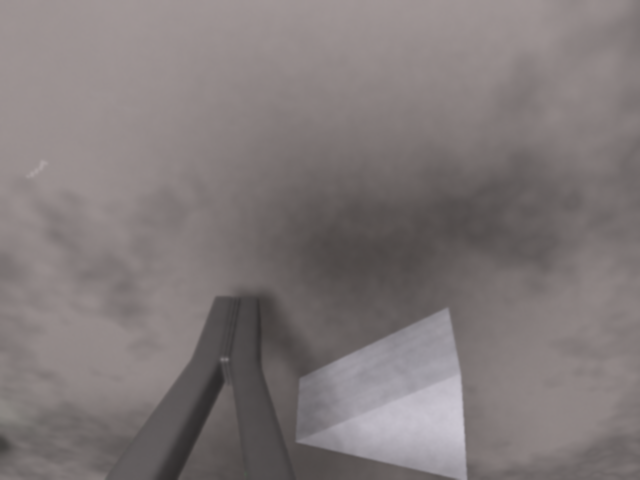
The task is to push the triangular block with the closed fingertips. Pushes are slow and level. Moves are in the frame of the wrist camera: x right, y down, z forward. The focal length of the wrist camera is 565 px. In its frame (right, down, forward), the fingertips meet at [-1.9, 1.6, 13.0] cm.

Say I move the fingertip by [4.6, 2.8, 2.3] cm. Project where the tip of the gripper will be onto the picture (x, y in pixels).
[422, 404]

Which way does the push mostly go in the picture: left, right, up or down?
right

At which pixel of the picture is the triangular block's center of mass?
[403, 402]

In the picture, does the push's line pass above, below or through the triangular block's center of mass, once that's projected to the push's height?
Above it

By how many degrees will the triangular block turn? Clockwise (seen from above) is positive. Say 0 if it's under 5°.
27

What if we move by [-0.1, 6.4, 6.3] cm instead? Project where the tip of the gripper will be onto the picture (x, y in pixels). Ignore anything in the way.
[261, 475]

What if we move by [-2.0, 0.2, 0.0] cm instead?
[151, 320]
